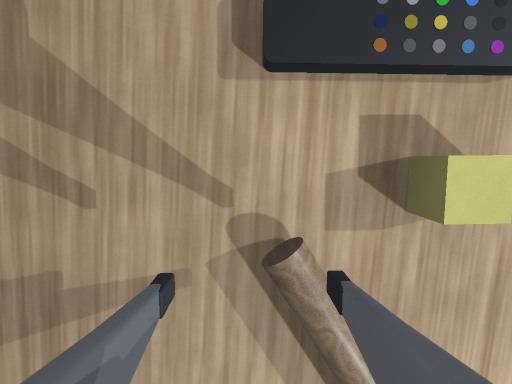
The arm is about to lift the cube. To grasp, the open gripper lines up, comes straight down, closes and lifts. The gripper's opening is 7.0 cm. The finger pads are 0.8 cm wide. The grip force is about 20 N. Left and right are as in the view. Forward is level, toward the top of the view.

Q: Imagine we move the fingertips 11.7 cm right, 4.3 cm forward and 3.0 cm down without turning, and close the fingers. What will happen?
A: It's held firmly, and lifts cleanly.

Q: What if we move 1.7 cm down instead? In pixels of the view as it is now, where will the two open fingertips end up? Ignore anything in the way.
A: (183, 270) and (317, 267)

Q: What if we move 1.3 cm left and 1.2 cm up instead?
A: (135, 297) and (302, 294)
